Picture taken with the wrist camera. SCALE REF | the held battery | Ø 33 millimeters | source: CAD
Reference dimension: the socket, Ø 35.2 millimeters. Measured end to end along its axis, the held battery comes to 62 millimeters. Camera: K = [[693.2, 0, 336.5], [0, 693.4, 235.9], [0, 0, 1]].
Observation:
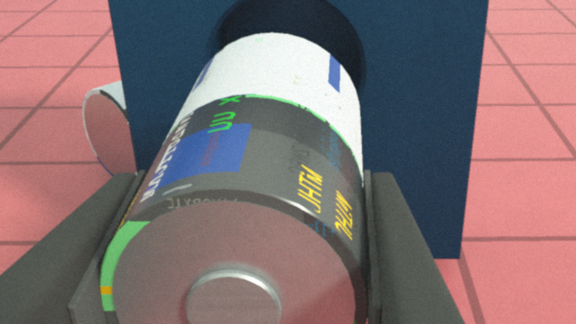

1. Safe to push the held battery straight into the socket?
Yes. It's lined up and straight, so push it straight in.
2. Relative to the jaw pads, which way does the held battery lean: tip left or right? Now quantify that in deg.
Right, 1°
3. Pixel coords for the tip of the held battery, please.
[276, 116]
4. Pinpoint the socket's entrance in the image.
[285, 72]
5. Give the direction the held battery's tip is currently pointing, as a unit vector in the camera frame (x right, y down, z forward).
[0.01, -0.53, 0.85]
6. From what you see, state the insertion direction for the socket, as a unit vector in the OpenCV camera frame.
[0.00, -0.53, 0.85]
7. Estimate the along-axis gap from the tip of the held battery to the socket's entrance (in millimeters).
27 mm
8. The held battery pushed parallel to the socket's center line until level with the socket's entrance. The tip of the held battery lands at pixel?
[285, 71]
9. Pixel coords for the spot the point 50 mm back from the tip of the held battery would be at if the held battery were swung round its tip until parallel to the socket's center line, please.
[248, 257]
